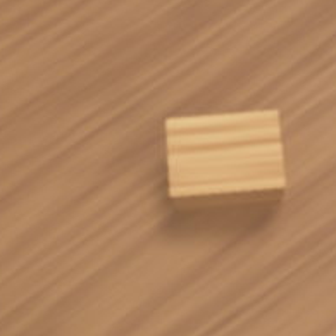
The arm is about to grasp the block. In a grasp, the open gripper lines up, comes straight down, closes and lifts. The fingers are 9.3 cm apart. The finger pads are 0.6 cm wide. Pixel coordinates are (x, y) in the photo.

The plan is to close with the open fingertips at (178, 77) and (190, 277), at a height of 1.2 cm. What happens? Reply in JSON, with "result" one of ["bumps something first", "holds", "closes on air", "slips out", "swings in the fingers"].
{"result": "holds"}
